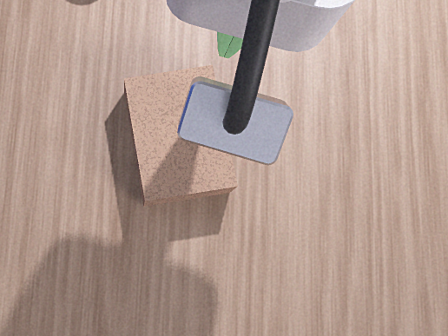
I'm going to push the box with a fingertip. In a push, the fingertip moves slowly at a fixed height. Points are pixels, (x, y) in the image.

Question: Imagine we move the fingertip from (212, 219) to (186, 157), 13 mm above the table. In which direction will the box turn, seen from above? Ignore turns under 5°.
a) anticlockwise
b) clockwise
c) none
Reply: c
